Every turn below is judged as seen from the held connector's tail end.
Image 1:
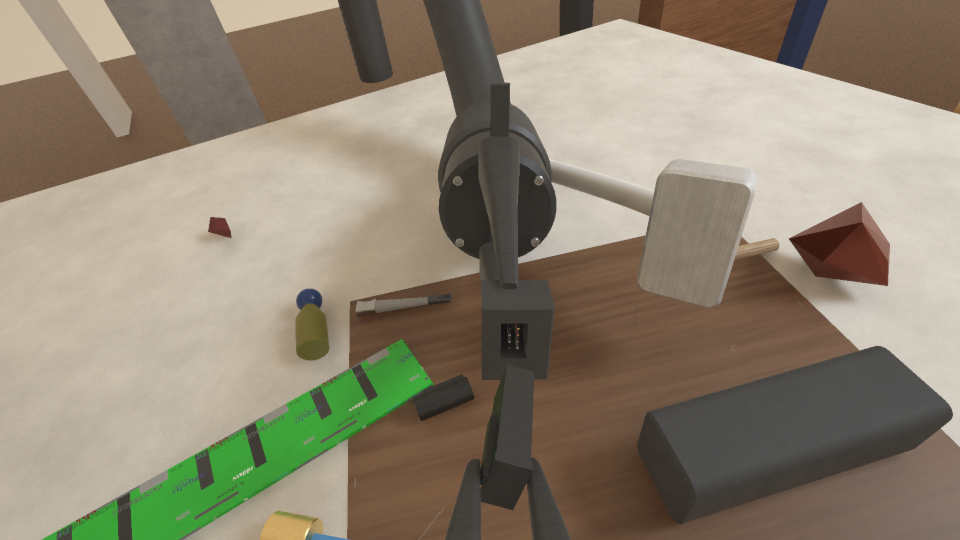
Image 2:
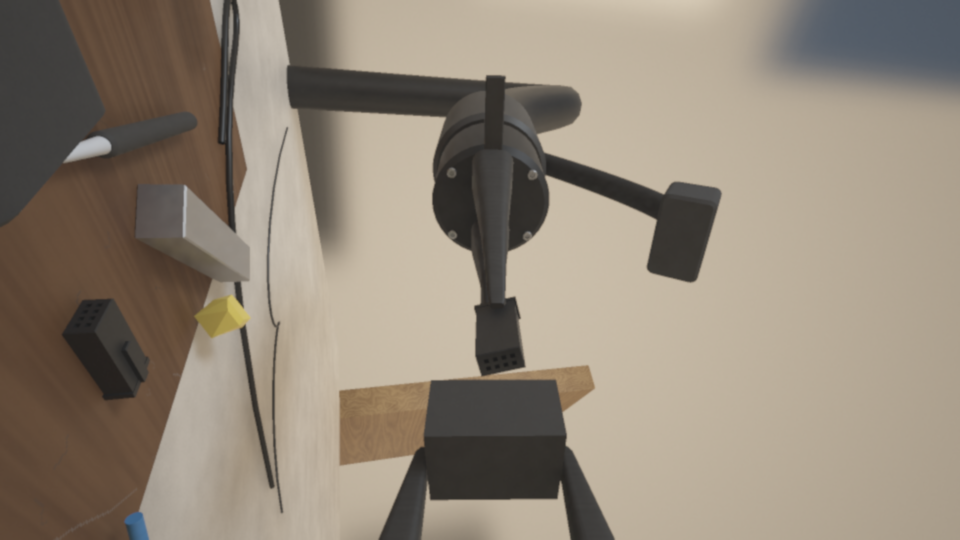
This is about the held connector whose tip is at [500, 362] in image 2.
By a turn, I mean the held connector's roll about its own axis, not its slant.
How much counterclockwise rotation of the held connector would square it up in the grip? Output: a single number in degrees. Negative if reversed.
16
